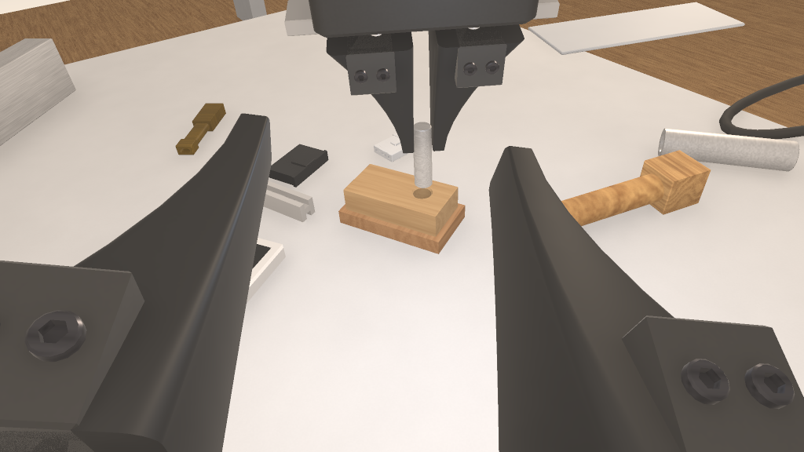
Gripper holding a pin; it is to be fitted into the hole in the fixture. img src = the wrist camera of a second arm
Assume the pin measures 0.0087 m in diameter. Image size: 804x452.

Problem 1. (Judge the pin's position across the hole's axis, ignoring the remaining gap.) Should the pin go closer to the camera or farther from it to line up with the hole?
Farther
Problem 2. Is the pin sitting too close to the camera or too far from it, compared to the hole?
Too close
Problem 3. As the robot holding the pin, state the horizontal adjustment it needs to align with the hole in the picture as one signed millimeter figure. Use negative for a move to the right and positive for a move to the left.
+1 mm
